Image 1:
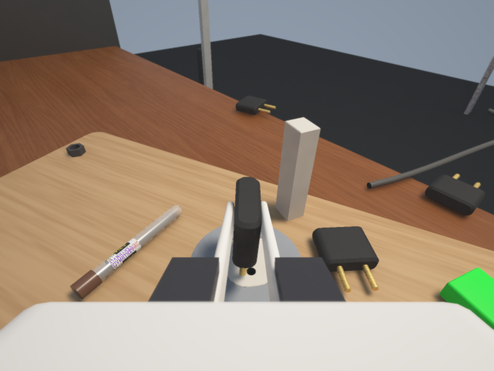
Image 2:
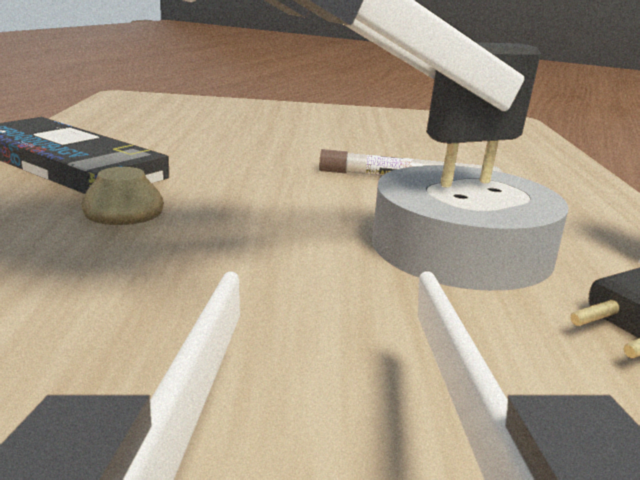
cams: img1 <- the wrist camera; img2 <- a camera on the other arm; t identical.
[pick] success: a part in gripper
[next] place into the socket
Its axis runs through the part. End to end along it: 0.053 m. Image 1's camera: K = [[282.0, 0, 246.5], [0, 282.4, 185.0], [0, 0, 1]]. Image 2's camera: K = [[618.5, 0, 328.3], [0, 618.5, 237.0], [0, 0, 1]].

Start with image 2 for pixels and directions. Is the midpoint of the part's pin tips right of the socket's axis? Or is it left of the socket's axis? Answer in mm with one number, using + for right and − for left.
-5.4

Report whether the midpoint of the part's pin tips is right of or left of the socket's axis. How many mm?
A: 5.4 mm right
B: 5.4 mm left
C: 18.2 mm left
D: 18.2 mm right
B

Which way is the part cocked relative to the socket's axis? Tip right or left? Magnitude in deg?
2° left

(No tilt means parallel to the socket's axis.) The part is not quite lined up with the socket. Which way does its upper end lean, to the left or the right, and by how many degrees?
To the right, 2°

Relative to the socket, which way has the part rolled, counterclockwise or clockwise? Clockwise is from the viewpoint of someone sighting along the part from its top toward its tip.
clockwise

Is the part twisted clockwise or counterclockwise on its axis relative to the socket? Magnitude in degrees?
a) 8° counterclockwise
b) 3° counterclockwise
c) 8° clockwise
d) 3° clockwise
c

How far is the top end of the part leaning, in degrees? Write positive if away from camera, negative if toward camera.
-2°

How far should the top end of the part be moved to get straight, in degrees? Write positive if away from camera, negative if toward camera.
+2°
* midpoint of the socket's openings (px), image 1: (249, 259)
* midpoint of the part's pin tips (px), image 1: (242, 260)
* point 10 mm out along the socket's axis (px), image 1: (249, 249)
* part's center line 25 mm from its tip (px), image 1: (245, 234)
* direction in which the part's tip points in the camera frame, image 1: [-0.06, 0.79, 0.61]
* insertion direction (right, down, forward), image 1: [-0.02, 0.79, 0.61]
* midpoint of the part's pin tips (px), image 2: (465, 184)
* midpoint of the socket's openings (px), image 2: (478, 193)
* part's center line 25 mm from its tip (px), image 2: (477, 121)
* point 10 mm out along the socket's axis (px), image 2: (482, 168)
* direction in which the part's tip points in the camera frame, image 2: [-0.09, 0.90, 0.43]
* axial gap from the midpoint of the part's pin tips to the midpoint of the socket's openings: 2.8 mm
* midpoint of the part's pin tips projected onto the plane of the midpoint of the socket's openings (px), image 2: (464, 190)
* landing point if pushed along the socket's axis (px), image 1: (242, 263)

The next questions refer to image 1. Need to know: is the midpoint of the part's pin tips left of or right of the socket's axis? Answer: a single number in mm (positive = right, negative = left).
-3.9

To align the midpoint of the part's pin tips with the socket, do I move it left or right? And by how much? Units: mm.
3.9 mm right
